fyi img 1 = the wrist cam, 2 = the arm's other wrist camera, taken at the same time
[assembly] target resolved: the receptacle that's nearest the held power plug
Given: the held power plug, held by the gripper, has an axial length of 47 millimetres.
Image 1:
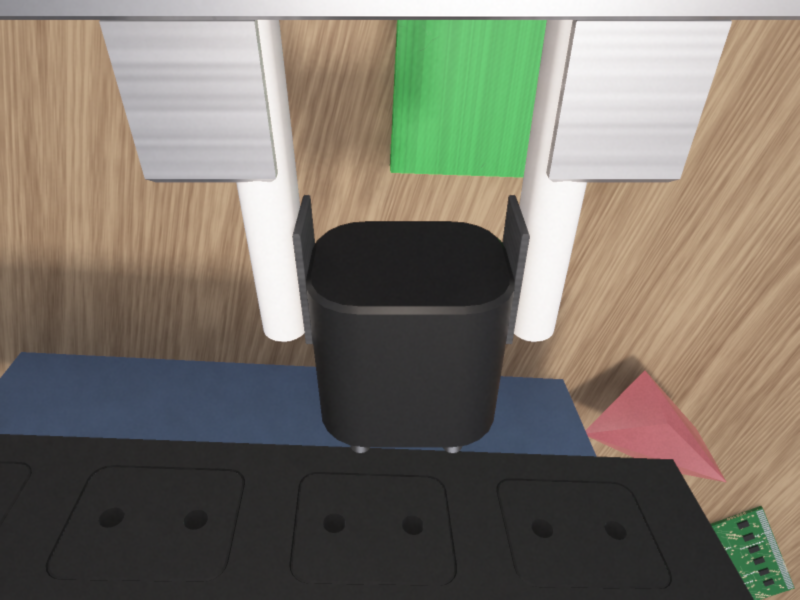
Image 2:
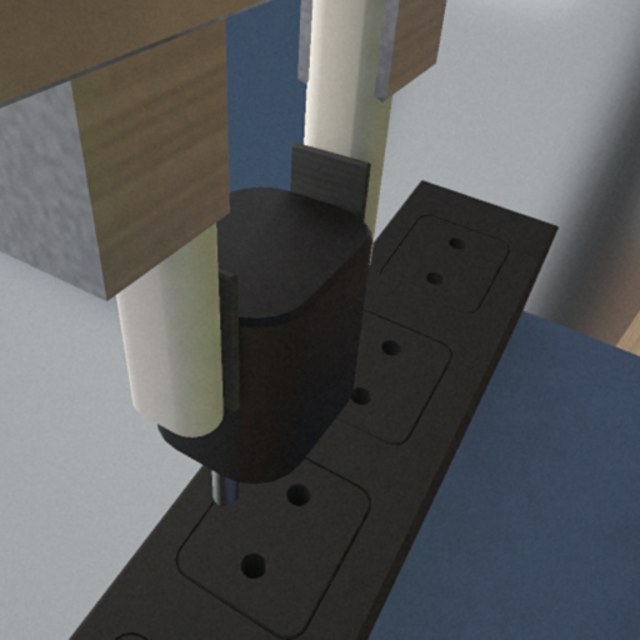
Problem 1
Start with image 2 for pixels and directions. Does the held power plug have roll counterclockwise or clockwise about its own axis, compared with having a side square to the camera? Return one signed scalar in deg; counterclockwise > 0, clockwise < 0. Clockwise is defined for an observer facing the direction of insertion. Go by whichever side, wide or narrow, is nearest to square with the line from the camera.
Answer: -33

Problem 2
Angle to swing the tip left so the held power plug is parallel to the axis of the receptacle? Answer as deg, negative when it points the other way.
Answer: 1

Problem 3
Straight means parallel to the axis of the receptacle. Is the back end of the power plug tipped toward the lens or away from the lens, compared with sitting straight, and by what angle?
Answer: Away from the lens, 8°

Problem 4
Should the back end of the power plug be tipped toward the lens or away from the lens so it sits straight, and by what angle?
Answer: Toward the lens, 8°

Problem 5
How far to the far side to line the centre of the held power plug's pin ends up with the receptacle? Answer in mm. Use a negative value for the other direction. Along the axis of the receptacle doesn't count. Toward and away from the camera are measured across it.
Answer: 2.3

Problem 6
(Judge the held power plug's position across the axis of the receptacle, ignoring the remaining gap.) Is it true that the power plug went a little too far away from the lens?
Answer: No

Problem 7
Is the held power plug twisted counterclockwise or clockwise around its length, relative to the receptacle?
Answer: clockwise

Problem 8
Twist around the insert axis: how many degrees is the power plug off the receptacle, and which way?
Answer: 2°, clockwise
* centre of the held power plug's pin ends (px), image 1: (406, 445)
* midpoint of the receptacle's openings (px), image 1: (373, 524)
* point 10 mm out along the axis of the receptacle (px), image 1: (377, 497)
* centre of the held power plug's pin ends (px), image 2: (257, 460)
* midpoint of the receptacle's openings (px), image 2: (276, 529)
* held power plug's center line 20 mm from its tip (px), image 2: (257, 381)
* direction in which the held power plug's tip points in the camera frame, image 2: [0.00, 0.79, 0.61]
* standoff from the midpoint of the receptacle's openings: 30.6 mm
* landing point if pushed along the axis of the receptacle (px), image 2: (254, 537)
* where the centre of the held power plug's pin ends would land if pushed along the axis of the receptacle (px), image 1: (391, 536)

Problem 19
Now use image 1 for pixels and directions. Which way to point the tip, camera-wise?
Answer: Toward the camera.
